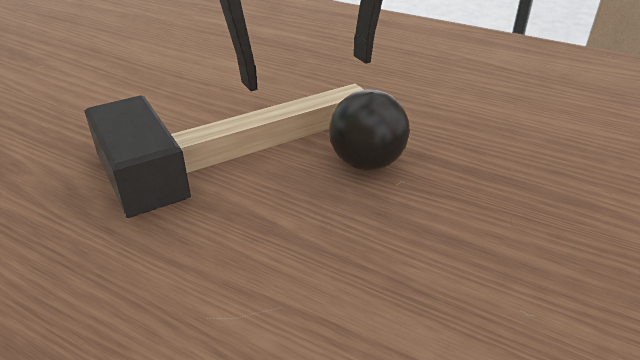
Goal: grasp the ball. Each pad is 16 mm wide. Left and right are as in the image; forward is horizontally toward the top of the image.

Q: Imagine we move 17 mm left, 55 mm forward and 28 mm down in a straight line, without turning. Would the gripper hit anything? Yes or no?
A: No
